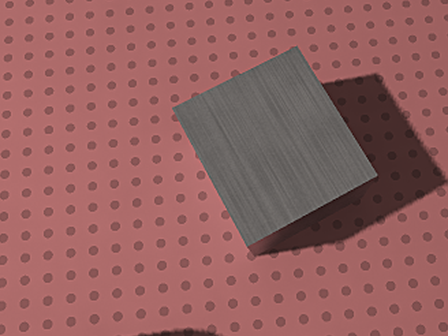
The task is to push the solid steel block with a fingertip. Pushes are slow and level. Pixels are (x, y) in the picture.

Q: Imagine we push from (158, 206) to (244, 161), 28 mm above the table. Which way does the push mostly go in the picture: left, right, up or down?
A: right

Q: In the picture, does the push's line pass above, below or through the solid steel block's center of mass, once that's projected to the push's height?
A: Through it

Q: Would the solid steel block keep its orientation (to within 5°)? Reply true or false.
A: true
